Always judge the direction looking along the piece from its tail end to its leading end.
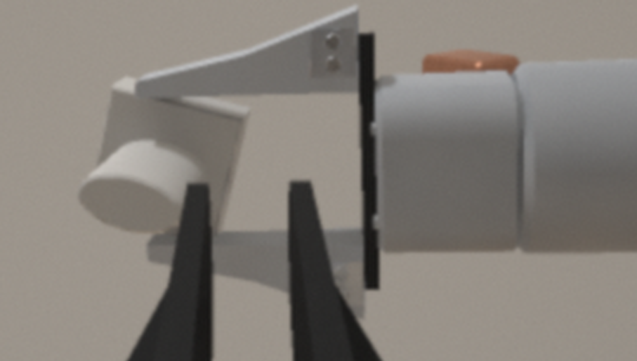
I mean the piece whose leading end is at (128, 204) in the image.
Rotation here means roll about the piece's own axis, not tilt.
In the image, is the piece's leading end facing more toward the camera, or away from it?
Toward
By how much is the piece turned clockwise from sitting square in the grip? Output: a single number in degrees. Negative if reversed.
-16
